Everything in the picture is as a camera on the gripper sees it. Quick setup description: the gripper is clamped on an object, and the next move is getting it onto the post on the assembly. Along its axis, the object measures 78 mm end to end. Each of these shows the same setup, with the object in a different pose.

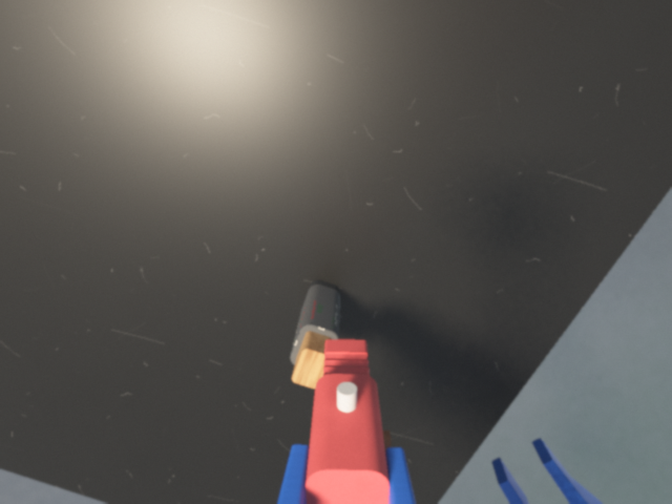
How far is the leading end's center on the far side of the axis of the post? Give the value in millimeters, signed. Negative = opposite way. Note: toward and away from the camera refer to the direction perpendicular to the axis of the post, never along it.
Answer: -6.4
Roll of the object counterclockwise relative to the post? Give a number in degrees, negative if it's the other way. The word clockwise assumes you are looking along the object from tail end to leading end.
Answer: +19.8
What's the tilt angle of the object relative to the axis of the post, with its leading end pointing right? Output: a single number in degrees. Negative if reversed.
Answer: -0.6
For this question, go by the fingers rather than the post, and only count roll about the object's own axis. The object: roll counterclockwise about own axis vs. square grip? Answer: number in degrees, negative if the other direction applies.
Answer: 0.0

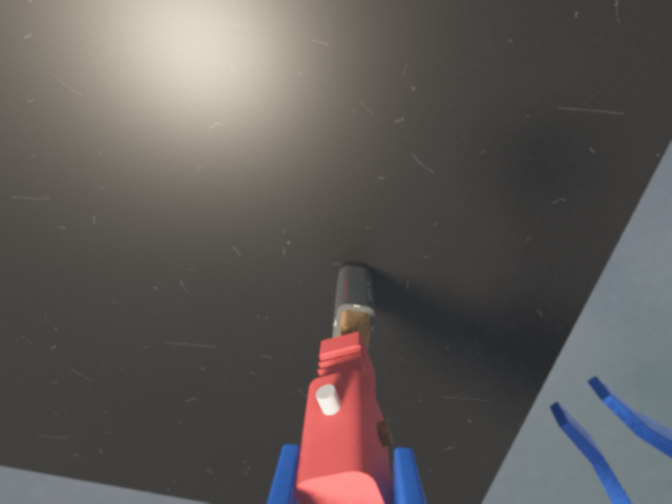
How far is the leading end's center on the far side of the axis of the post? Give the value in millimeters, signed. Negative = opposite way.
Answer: -1.5
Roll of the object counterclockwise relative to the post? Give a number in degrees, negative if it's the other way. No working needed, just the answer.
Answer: +26.3
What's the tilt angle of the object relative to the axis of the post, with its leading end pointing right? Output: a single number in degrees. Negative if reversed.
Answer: -0.1
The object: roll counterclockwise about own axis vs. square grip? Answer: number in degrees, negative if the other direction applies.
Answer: +18.2

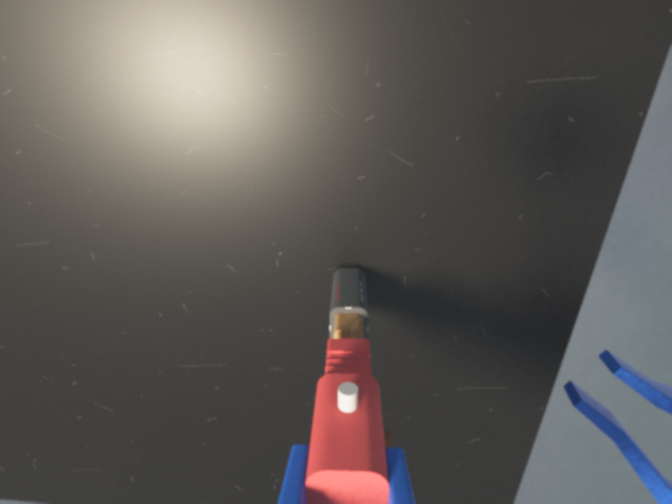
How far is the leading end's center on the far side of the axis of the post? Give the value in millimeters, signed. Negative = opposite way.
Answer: 0.0
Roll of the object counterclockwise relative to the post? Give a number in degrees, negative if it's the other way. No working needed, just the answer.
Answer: 0.0
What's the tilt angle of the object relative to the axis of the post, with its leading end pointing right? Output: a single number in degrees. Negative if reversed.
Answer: 0.0
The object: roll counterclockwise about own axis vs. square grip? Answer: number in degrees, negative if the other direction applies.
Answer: 0.0

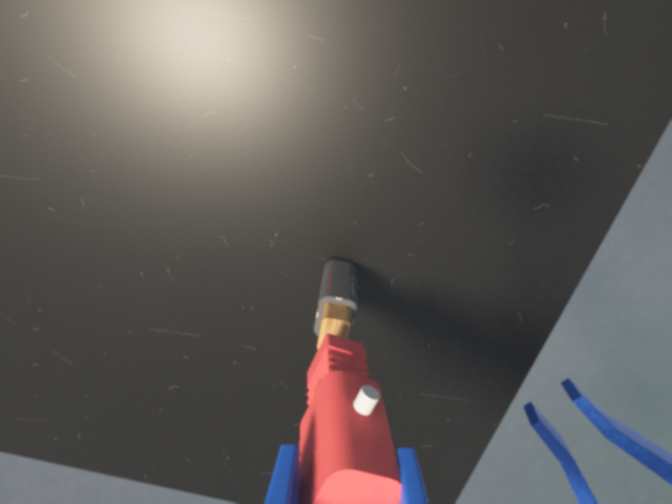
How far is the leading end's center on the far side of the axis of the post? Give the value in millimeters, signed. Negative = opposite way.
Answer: +1.7
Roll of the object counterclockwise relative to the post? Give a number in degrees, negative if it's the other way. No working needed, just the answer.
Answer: -11.6
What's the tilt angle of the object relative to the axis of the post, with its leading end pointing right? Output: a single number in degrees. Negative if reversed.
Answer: -5.6
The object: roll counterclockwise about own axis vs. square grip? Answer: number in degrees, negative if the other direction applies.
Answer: -22.6

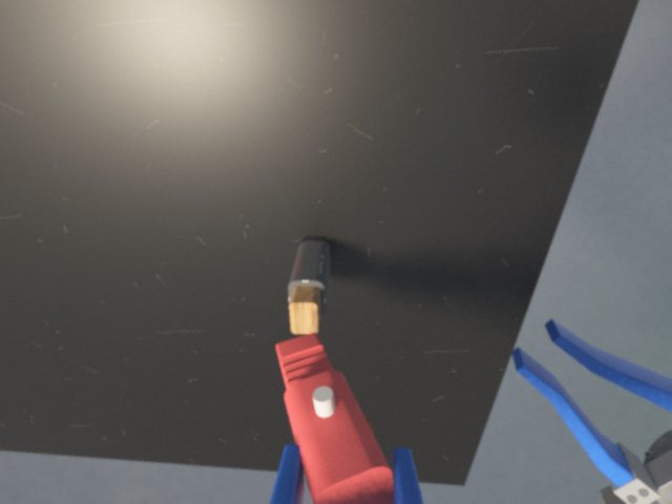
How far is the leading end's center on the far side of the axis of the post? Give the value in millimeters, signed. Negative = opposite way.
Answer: +0.6
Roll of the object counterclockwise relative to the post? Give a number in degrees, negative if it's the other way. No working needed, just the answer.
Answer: +6.7
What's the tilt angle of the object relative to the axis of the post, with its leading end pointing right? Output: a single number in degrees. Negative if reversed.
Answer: -20.0
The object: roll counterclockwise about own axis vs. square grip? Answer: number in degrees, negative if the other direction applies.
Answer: +7.1

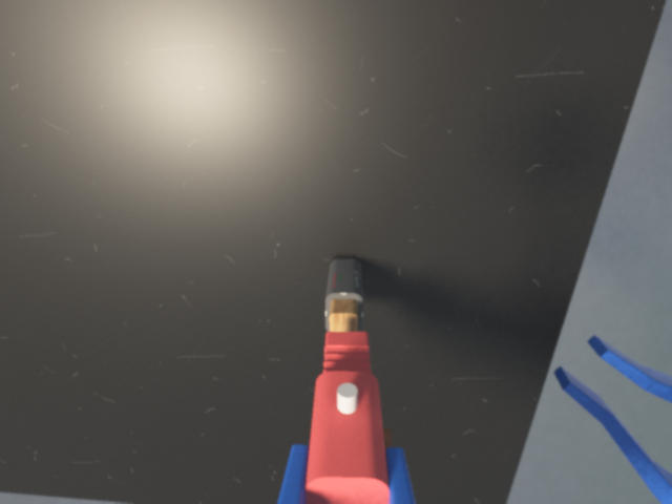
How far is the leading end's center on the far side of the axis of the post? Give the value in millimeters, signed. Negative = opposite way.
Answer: +0.1
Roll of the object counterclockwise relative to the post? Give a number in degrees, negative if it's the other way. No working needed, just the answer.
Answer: 0.0
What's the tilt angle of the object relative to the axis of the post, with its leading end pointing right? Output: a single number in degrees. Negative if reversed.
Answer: -0.7
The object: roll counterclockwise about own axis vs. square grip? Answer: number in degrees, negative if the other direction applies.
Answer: 0.0

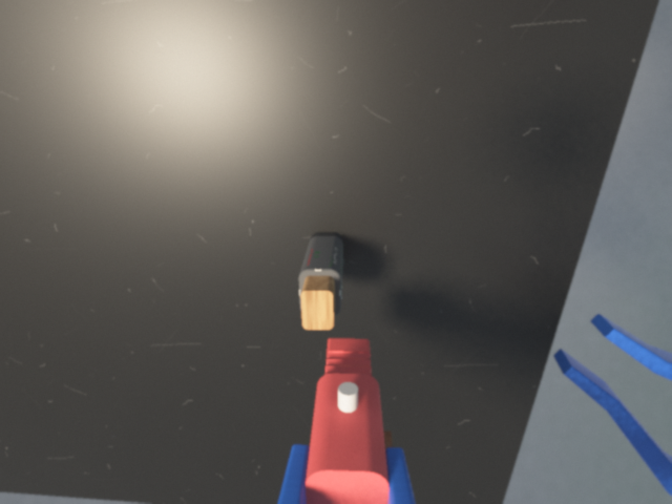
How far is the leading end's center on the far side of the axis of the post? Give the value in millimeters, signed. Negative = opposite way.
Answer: +25.3
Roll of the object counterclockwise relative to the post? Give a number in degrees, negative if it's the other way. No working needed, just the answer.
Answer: -0.6
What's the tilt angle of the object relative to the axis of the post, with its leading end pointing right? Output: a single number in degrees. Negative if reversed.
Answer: 0.0
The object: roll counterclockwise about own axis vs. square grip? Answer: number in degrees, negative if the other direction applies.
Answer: 0.0

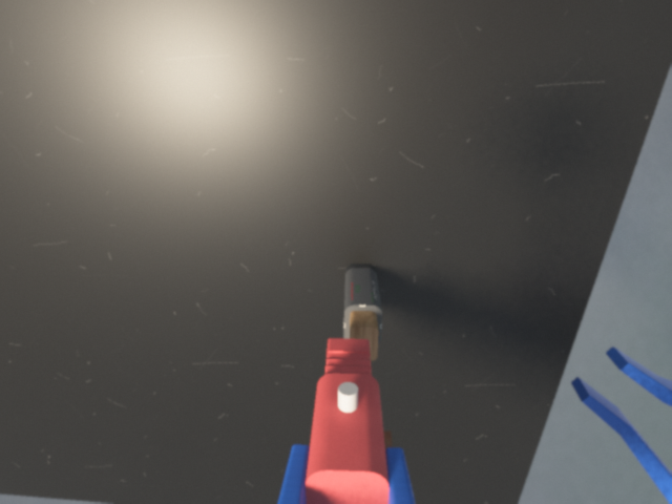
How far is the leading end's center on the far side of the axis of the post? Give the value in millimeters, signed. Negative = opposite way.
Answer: -2.4
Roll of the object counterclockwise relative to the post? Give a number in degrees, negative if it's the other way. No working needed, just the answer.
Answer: 0.0
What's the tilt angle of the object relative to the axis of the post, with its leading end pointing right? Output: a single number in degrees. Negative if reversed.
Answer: 0.0
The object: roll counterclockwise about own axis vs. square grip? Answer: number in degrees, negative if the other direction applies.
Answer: 0.0
